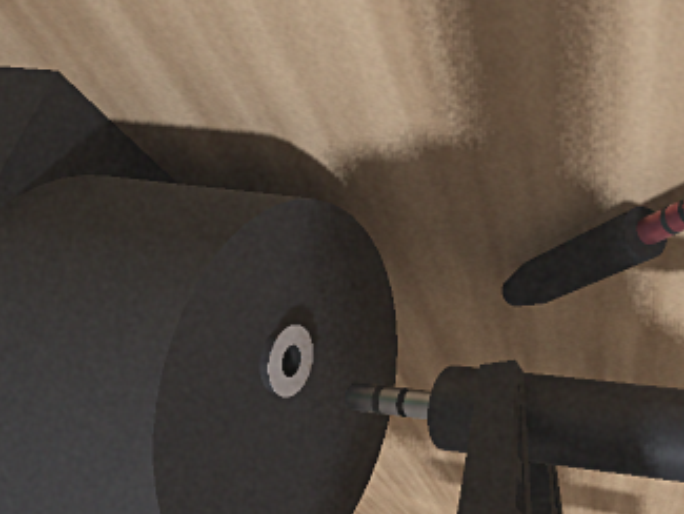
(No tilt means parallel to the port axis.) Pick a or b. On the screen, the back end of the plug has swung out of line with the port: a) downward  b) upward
b
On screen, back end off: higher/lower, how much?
Higher, 3°
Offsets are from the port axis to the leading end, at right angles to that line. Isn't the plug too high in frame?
No
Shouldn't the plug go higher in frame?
Yes
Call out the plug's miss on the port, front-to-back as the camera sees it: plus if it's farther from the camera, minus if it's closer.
+0.9 mm
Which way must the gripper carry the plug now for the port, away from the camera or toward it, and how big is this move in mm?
Toward the camera, 0.9 mm.
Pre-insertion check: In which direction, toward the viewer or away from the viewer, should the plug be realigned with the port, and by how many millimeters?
Toward the viewer, 0.9 mm
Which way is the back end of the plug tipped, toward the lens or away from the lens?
Toward the lens
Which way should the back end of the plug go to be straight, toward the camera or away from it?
Away from the camera, by 4°.
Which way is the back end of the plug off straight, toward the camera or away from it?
Toward the camera, by 4°.
